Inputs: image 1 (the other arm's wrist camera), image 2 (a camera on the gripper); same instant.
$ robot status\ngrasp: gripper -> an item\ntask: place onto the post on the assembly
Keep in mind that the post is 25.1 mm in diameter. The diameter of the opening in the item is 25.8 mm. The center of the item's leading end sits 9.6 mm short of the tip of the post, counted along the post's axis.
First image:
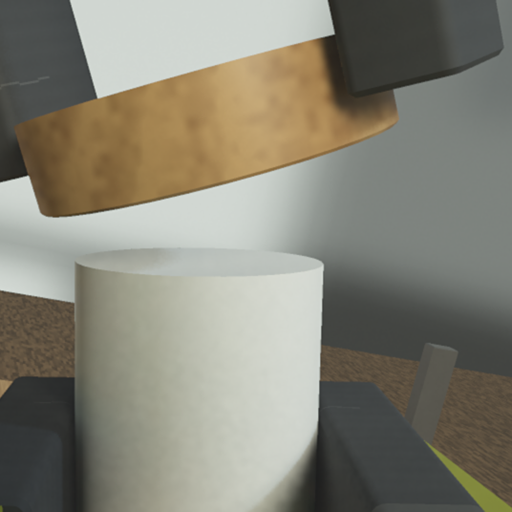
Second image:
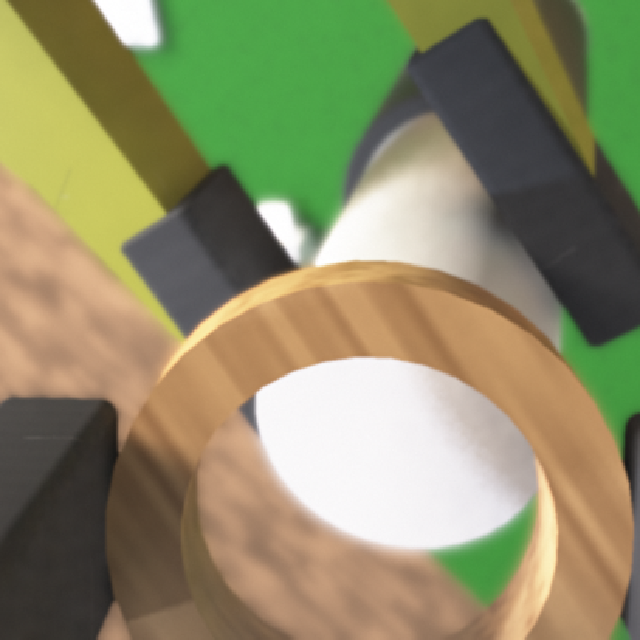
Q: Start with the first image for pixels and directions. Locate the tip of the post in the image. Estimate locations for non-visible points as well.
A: (198, 259)
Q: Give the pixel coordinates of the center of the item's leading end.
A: (215, 165)
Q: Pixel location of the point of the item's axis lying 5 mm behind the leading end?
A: (203, 116)
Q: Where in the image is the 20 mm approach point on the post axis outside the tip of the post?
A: (201, 59)
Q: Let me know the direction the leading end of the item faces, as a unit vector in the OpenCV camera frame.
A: [0.26, 0.95, 0.19]
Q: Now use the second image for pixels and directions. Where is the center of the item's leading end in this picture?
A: (367, 494)
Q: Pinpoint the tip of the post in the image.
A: (403, 421)
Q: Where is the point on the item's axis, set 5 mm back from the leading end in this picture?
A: (368, 519)
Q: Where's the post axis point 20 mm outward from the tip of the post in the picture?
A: (361, 572)
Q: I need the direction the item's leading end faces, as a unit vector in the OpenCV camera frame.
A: [0.02, -0.14, 0.99]
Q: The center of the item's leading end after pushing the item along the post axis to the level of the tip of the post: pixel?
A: (387, 429)
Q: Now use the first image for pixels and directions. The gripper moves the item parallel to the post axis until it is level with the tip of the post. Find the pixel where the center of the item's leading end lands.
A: (213, 260)
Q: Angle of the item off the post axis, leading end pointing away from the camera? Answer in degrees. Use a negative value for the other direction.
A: 6
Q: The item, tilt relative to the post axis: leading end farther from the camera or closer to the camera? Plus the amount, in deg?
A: farther, 6 deg
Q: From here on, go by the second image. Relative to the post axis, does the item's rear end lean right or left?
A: right
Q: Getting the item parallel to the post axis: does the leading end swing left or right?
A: right
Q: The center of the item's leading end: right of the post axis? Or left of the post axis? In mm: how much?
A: left, 1 mm
